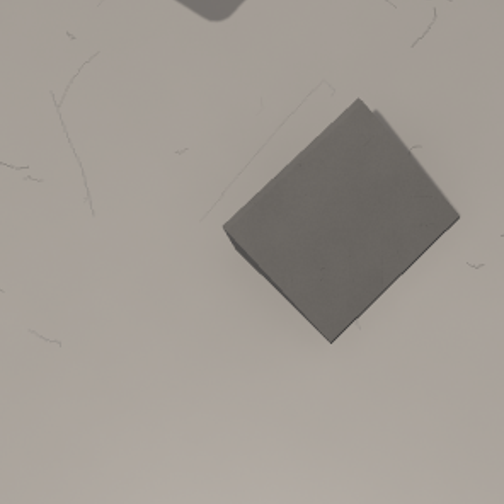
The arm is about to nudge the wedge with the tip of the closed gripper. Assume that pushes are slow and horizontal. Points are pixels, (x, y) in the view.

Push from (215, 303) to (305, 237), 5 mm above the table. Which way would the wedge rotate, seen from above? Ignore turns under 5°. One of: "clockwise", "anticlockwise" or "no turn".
no turn
